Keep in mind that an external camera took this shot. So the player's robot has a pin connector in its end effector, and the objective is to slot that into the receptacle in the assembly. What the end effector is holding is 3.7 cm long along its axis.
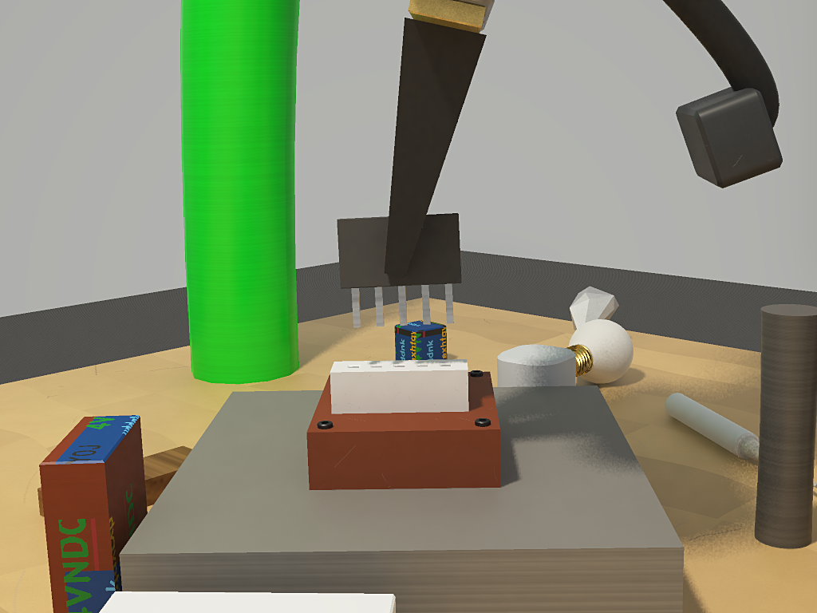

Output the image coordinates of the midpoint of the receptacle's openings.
x=399, y=365
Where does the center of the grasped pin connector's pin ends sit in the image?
x=403, y=325
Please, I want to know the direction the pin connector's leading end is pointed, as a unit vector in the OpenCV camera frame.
[0.05, 0.99, 0.09]
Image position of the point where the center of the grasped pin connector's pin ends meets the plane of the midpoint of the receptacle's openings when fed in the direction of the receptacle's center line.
x=404, y=367
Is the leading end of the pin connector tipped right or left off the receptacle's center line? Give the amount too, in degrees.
right, 1 deg
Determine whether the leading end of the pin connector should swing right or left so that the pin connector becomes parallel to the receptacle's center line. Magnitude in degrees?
left, 1 deg
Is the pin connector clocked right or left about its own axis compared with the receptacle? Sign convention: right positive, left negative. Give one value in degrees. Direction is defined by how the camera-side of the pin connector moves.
-1
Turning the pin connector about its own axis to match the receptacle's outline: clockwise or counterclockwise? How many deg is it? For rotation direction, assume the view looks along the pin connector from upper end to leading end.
counterclockwise, 1 deg
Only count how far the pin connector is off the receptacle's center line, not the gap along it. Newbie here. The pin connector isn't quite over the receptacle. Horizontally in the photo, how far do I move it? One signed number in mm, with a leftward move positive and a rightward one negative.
+1.8 mm
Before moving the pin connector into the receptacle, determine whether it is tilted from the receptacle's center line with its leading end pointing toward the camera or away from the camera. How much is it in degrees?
toward, 6 deg
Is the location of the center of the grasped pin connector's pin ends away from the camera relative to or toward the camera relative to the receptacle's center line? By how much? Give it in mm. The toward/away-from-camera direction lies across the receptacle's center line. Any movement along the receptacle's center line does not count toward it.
toward, 2.9 mm
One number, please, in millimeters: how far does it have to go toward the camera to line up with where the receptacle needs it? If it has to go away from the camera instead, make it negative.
-2.9 mm
